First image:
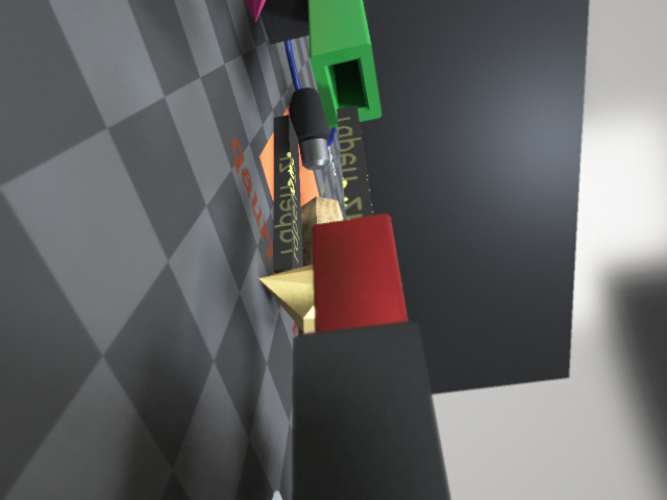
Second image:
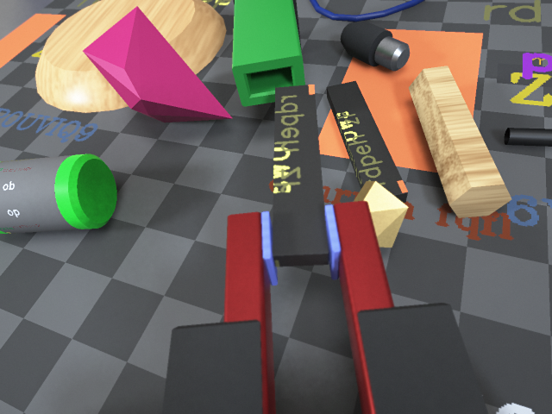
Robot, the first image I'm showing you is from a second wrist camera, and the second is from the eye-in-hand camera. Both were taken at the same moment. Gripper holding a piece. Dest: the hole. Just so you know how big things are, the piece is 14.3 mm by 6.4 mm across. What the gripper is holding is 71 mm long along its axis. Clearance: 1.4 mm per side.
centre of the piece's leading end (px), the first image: x=350, y=126
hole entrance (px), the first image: x=347, y=89
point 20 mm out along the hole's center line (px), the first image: x=352, y=129
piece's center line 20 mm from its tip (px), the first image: x=354, y=166
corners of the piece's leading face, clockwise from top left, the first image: x=336, y=108, x=357, y=105, x=362, y=143, x=343, y=146
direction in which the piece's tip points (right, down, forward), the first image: [-0.04, -0.76, 0.65]
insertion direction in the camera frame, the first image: [-0.05, -0.80, 0.60]
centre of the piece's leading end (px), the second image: x=295, y=92
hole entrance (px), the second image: x=270, y=82
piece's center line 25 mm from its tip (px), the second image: x=296, y=138
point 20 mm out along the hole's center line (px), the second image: x=272, y=116
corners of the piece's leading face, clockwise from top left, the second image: x=275, y=87, x=314, y=83, x=314, y=98, x=277, y=101
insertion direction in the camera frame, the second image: [-0.05, -0.80, 0.60]
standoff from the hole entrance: 6.9 mm
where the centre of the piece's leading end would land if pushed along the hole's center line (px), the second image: x=293, y=81
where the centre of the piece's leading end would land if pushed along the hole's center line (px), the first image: x=348, y=113

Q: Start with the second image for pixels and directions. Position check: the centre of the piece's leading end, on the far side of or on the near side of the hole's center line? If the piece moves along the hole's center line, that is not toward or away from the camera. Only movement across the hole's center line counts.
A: far side

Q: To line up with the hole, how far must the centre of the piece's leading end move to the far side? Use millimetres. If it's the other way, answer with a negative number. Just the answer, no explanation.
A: -1.0

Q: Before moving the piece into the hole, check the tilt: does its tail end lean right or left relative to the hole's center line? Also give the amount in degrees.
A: 3° left

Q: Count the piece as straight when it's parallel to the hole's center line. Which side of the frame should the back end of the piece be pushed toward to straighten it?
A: Right
